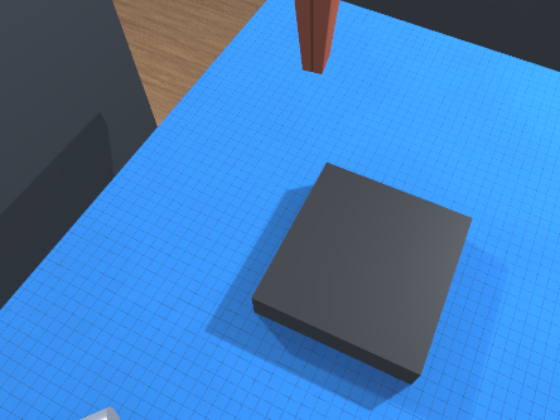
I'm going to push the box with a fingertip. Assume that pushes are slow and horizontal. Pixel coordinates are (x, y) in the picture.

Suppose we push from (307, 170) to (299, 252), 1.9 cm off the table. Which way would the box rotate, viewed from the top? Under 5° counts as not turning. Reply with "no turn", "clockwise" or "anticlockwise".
anticlockwise

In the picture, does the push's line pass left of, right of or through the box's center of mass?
Left of it

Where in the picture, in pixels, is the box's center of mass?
(365, 264)

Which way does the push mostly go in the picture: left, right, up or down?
down
